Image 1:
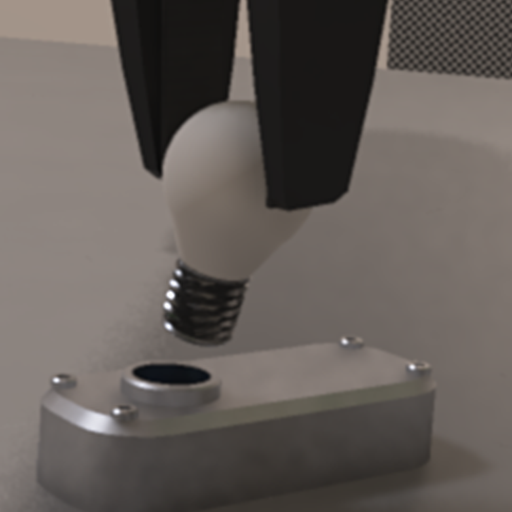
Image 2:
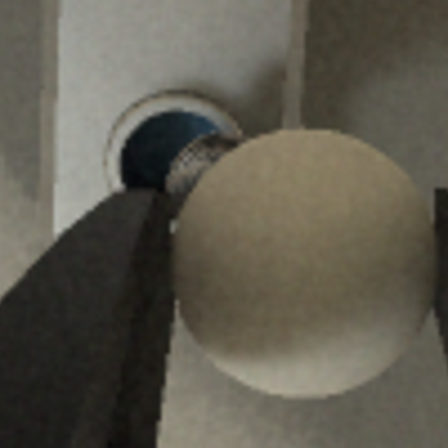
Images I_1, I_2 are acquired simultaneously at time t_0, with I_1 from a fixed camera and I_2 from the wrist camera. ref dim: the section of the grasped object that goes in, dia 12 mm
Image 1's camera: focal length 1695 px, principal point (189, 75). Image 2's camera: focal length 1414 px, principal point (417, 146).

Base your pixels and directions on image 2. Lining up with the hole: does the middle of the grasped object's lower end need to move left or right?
Left
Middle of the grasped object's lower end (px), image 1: (196, 328)
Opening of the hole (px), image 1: (171, 374)
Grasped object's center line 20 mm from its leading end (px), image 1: (229, 214)
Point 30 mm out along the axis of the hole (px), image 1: (183, 187)
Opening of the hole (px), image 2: (177, 166)
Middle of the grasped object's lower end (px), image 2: (220, 184)
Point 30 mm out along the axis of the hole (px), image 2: (162, 257)
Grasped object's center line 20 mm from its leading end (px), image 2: (282, 240)
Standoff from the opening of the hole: 0.9 cm
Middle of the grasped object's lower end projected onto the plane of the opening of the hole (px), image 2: (221, 162)
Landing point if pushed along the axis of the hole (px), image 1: (193, 381)

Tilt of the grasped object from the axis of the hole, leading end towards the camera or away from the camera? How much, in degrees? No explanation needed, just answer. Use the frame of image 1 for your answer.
13° away

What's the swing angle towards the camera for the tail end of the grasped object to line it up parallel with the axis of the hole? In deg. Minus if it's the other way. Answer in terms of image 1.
-13

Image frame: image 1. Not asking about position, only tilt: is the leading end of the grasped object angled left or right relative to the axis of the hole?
Left

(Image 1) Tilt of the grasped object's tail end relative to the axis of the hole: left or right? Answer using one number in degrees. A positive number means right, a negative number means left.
11

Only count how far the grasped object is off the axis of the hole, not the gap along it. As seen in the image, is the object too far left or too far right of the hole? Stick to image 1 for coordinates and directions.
Too far right

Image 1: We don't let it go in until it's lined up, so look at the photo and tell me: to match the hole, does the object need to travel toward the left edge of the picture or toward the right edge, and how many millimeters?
Toward the left edge, 3 mm
